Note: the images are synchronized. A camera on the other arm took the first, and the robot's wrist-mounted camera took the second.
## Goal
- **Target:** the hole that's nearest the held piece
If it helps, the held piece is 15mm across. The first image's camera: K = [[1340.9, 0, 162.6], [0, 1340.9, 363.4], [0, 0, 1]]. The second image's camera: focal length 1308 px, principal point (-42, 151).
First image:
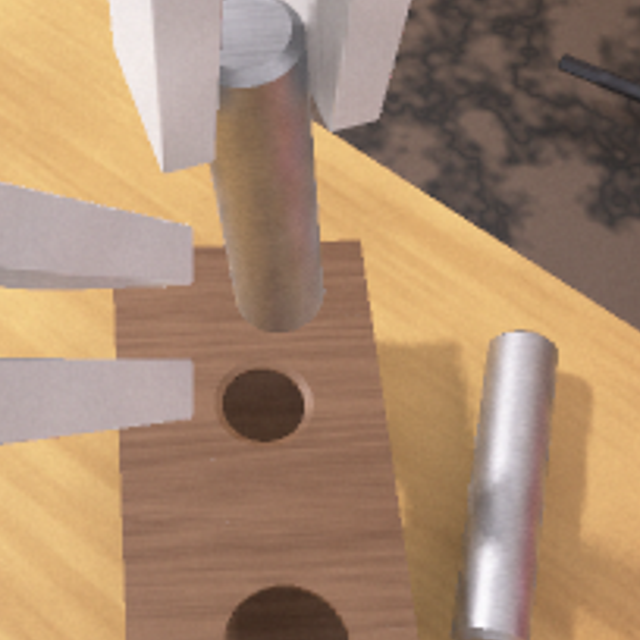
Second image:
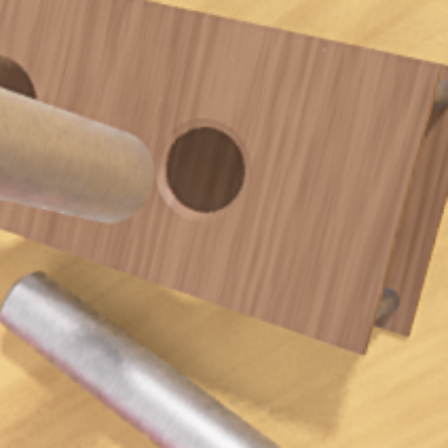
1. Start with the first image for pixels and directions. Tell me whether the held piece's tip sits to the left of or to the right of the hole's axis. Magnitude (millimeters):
Right, 0.2 mm
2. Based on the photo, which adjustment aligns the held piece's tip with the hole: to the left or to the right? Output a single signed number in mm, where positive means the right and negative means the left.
-0.2
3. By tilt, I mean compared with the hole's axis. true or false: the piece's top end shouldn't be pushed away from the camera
false
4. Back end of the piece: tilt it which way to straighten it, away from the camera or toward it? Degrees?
Away from the camera, 4.1°
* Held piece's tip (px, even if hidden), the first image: (280, 298)
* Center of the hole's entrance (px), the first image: (263, 402)
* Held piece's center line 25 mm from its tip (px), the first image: (269, 220)
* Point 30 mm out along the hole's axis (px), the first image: (275, 324)
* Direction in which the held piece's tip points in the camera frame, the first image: [0.14, 0.43, 0.89]
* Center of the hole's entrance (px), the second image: (202, 170)
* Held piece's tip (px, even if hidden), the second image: (116, 177)
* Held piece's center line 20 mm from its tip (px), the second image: (54, 160)
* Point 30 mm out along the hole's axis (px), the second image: (128, 172)
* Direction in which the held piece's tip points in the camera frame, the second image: [0.56, 0.15, 0.81]
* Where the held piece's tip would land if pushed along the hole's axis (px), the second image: (207, 174)
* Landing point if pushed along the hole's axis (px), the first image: (265, 396)
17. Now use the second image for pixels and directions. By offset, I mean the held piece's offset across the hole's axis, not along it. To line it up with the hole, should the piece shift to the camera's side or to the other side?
the other side
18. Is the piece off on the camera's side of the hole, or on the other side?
the camera's side
